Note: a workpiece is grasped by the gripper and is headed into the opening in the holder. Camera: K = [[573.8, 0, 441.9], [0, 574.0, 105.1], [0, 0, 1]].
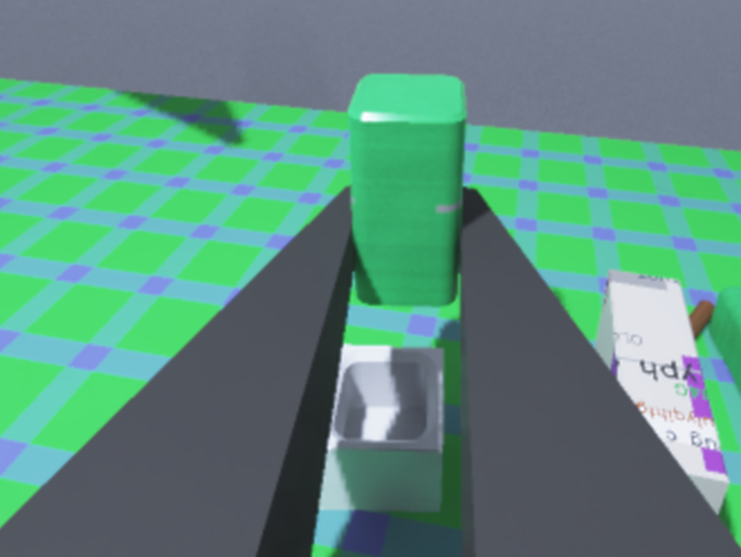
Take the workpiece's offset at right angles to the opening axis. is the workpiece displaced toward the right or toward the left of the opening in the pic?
toward the right
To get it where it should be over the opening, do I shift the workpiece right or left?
left
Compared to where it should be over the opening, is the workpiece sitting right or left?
right
